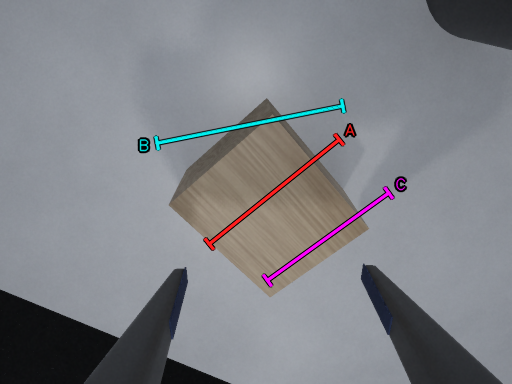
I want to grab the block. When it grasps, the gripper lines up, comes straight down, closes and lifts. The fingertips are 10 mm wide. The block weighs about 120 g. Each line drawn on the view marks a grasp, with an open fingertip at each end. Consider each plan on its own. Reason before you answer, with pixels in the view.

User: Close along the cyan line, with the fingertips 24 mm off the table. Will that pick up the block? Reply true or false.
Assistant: Open fingertips: (157, 143) and (342, 105)
Way in: clear.
The fingers overlap it by 23 mm from their tips.
They meet a corner or a slope.
That's too steep for friction to hold.
Answer: false

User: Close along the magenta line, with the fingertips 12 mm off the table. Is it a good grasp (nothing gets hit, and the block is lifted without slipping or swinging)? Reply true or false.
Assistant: Open fingertips: (267, 280) and (388, 192)
Way in: clear.
Between the pads: nothing. They close 7 mm to the side of it.
Answer: false
